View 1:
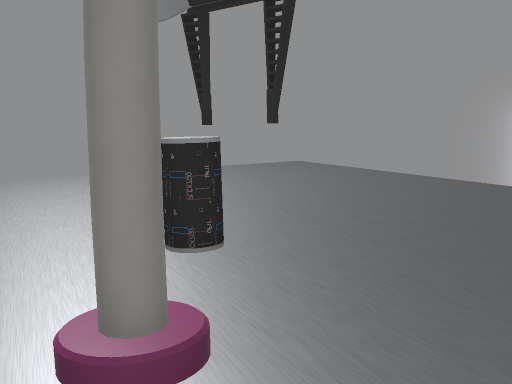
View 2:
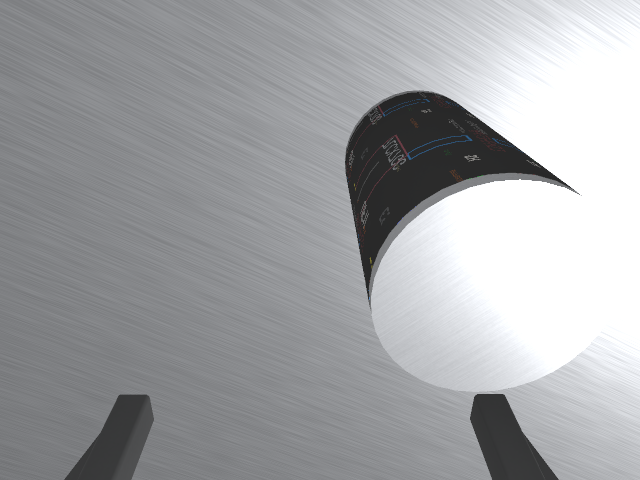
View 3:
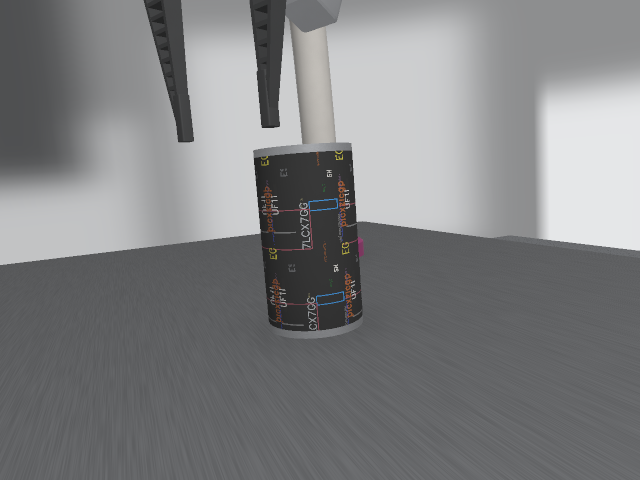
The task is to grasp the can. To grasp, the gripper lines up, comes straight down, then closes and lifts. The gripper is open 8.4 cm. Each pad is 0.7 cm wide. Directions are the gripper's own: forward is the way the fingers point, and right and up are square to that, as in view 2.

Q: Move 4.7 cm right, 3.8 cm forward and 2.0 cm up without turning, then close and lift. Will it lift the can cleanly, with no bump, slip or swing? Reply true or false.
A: true

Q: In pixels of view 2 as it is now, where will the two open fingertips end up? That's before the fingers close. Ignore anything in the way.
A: [327, 269] and [592, 270]
